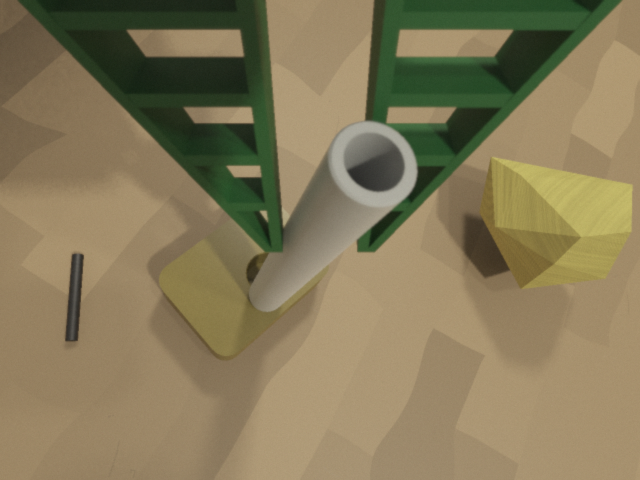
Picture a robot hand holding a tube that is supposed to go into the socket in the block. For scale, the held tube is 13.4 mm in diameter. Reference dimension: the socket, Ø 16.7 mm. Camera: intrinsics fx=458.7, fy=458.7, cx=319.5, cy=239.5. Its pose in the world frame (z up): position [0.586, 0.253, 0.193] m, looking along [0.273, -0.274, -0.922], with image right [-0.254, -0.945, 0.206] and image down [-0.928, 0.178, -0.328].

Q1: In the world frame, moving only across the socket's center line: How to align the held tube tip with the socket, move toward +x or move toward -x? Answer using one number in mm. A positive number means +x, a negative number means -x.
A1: +8.3
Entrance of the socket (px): (268, 273)
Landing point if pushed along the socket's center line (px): (266, 295)
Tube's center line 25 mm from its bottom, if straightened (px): (274, 277)

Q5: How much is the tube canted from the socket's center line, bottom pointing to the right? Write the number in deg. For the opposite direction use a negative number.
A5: -2

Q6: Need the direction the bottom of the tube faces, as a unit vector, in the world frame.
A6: [0.06, 0.02, -1.00]
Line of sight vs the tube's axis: 12°

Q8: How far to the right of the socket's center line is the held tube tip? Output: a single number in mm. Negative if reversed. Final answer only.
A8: -0.5
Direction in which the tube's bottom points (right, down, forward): [-0.24, 0.27, 0.93]
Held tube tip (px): (266, 294)

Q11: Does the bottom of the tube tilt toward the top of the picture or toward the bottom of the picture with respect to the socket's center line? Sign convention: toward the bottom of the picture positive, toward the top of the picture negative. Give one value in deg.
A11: -3

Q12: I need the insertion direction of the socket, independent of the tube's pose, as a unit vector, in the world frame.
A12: [0.00, 0.00, -1.00]
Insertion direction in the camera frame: [-0.21, 0.33, 0.92]
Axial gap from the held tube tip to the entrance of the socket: 2.0 mm
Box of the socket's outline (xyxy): [246, 252, 289, 294]

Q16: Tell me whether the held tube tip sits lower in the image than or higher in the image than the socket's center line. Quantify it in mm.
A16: 8.7 mm lower

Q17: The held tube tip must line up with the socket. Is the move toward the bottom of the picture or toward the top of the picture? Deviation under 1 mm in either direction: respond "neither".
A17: Up
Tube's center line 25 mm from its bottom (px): (276, 281)

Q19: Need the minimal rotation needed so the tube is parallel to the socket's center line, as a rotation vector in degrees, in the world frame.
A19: [-1, 4, 0]
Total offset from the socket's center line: 8.8 mm
